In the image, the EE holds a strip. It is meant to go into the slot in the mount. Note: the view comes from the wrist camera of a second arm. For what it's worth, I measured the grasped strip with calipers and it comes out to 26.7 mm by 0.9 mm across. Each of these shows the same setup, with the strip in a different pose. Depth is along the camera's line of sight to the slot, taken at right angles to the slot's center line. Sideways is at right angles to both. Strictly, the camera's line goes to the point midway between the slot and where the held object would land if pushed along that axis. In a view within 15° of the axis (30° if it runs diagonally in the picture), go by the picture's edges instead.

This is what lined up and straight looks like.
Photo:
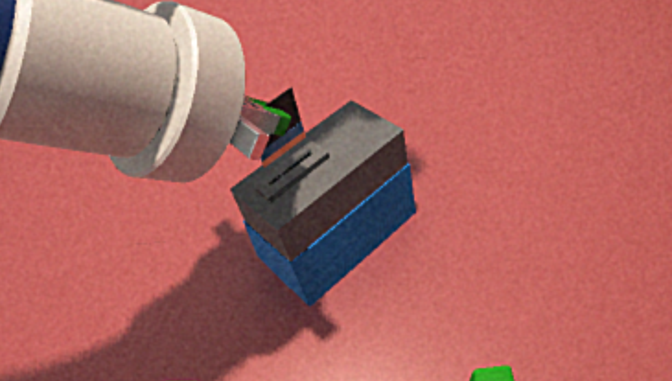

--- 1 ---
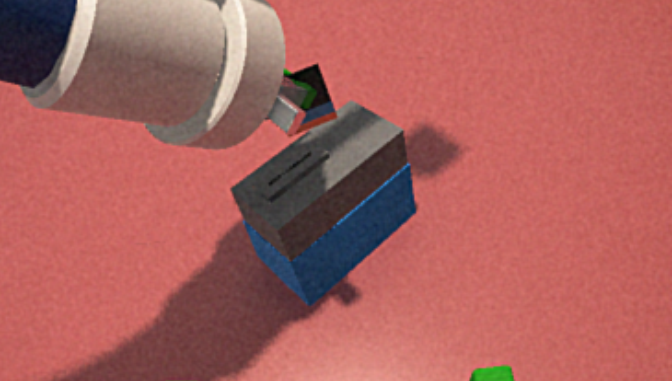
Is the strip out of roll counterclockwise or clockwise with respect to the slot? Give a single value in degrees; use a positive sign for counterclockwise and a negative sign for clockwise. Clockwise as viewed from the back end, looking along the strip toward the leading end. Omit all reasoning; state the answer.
-27

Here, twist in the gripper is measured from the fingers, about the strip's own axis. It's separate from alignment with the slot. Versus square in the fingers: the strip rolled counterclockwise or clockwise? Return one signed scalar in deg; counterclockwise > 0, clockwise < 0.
-27

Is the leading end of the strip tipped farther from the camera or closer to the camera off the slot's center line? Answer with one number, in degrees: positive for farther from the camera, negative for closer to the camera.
-11
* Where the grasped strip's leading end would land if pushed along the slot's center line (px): (318, 145)

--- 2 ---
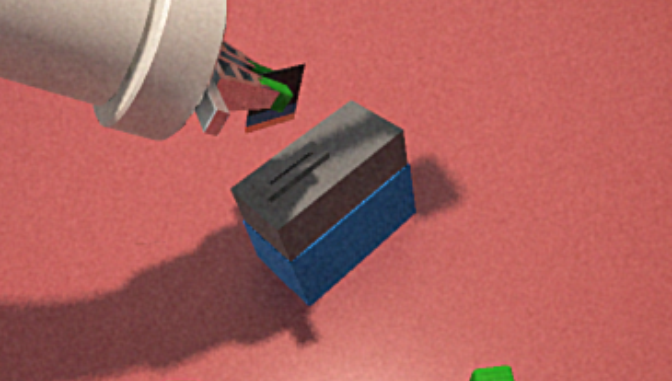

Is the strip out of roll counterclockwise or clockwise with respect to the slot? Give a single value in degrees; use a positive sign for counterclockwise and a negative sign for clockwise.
-5

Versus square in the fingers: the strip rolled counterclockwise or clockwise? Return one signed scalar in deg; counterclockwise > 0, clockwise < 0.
+13
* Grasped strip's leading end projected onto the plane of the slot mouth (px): (285, 172)

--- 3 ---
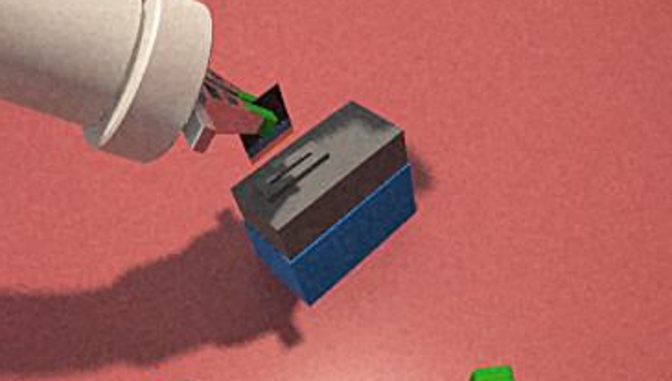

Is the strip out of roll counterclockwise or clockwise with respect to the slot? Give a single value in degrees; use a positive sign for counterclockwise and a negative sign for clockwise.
+1

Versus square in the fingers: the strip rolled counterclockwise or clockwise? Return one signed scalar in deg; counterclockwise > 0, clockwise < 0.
+15

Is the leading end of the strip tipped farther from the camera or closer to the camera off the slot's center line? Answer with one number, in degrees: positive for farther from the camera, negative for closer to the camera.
+4
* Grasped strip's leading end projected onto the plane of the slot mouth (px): (282, 174)

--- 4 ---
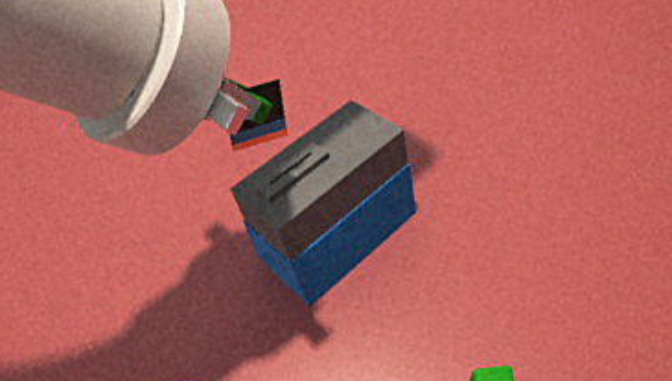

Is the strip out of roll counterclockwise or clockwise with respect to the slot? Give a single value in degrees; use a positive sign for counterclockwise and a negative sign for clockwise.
-20

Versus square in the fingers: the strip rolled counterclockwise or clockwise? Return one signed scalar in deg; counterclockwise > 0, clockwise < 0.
-20

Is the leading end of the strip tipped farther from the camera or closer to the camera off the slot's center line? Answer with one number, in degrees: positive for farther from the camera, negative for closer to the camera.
-1
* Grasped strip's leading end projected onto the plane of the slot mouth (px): (274, 180)

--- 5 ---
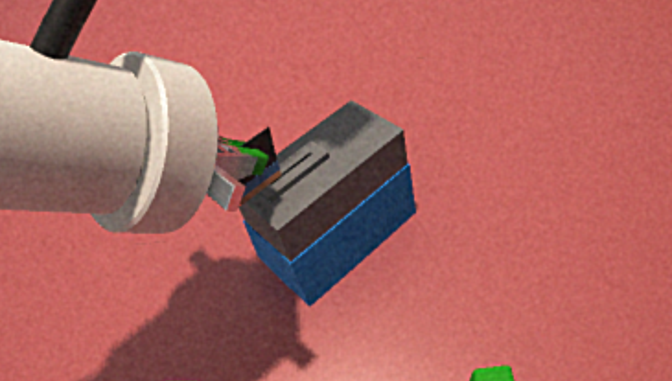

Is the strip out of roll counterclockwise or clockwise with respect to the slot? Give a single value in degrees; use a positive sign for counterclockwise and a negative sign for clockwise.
+3

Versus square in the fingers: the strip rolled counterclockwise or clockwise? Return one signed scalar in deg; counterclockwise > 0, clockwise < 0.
0

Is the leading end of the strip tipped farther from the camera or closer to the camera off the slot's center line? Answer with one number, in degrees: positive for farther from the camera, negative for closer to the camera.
0
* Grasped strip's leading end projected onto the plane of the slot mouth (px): (261, 193)

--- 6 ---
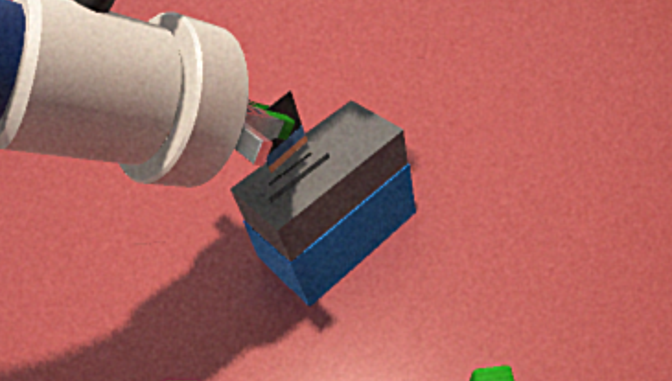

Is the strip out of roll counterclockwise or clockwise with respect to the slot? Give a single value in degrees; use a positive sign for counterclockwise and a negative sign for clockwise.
+8

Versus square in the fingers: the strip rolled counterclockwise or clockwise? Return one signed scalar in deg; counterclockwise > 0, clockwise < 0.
+8

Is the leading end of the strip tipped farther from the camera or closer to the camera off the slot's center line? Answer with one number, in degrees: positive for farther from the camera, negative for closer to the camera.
-6
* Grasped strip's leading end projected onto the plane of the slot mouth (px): (291, 163)

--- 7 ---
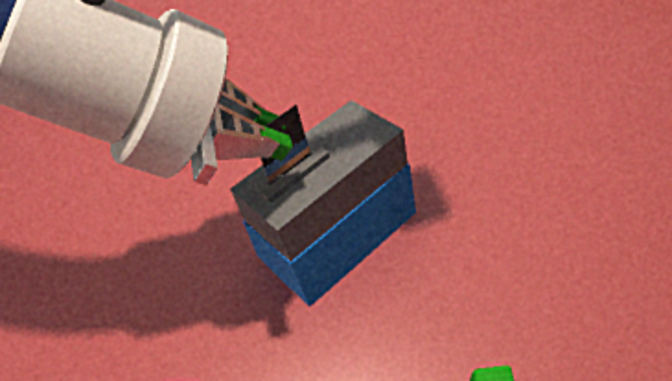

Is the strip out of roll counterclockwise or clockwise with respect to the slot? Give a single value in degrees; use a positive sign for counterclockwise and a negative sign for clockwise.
0

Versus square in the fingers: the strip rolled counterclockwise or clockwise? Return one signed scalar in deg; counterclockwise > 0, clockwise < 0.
+26

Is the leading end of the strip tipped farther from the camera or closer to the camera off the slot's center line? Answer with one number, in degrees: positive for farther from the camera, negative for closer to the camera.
0
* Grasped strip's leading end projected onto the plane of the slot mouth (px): (290, 168)
